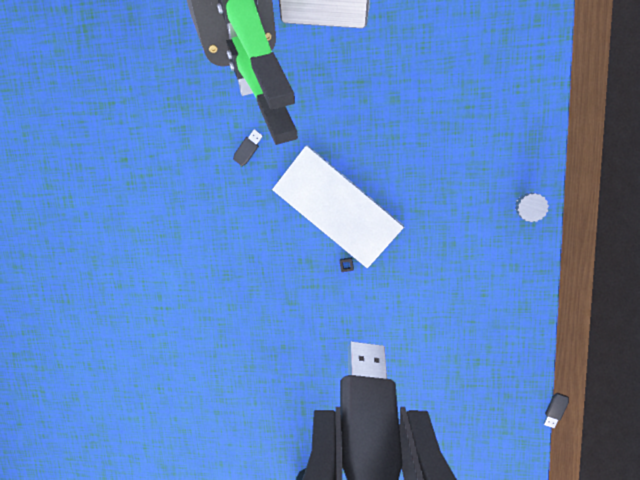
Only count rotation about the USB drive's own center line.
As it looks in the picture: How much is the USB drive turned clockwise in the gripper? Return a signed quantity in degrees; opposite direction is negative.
+15
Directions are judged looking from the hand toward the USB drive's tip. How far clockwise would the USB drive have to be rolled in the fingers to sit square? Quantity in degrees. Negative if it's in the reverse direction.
-15
